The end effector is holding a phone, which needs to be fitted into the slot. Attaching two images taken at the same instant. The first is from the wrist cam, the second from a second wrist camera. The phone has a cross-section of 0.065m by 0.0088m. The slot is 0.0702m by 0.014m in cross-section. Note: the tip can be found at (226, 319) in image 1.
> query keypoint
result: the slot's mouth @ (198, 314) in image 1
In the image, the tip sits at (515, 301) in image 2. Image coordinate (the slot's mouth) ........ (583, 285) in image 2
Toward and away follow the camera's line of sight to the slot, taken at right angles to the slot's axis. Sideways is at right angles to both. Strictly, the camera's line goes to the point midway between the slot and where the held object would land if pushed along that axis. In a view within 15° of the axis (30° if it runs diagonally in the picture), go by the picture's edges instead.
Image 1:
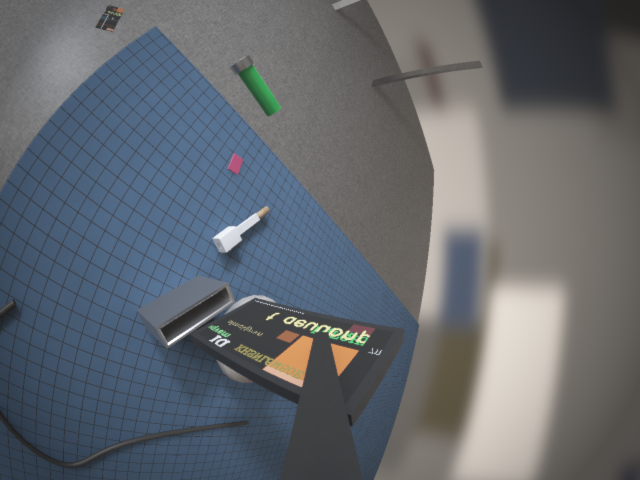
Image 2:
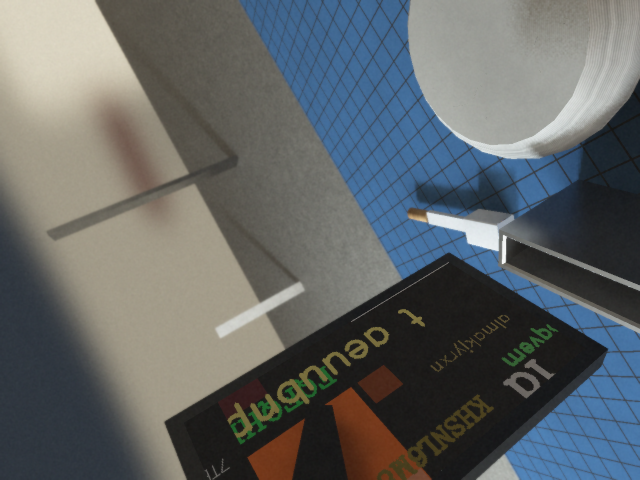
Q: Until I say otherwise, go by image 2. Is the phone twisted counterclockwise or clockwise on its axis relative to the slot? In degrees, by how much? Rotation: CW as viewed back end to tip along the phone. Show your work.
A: Across its tip, its midline runs from (448, 260) to (605, 357)
Matched to the slot, that would run from (448, 266) to (607, 350)
So it's rolled about 6° clockwise
Final answer: Clockwise, 6 degrees
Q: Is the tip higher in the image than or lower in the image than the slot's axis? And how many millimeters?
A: Higher, 9.8 mm
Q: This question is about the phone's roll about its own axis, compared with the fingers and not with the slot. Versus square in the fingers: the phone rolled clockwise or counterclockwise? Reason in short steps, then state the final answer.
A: Across its tip, its midline runs from (448, 260) to (605, 357)
Square in the fingers, that would run from (448, 266) to (607, 350)
So it's rolled about 6° clockwise
Final answer: Clockwise
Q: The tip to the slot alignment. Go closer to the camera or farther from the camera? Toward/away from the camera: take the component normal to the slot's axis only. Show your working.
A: Image 2: tip at (515, 301), slot at (583, 285)
Image 1: tip at (226, 319), slot at (198, 314)
Let g be the gap along the axis, d the offset away from image 2's camera, and s the offset downward in image 2
s ≈ -9.8 mm
In image 2 it looks 20.4 mm out along the axis: 0.71 g + 0.7 d + 0.03 s = 20.4
In image 1 it looks -5.7 mm across the axis (down is positive): -0.92 d + 0.38 s = -5.7
Solving: g = 27.0 mm, d = 2.1 mm
Final answer: Closer
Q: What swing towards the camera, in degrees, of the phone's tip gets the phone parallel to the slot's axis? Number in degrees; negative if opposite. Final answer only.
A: 1
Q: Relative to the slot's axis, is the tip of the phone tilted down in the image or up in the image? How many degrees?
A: Down, 1 degree
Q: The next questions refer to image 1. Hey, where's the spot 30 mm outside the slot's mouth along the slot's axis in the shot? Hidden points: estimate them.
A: (217, 323)
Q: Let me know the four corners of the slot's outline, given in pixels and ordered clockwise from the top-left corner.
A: (160, 329), (226, 287), (231, 300), (168, 343)
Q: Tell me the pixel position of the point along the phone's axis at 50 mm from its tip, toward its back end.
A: (272, 338)
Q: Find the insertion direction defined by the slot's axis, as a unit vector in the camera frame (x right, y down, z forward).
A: [-0.82, 0.00, 0.57]
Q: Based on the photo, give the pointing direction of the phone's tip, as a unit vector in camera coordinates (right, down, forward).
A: [-0.83, -0.02, 0.56]
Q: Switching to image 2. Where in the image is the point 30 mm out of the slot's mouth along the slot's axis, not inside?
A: (533, 325)
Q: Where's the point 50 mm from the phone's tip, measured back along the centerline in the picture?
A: (414, 373)
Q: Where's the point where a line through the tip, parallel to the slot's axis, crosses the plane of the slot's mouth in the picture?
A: (560, 268)
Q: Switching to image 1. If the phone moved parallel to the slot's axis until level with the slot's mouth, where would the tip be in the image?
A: (208, 311)
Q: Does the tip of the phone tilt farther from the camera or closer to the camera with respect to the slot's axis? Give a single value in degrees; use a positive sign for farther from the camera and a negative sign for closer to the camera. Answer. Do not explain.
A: -1
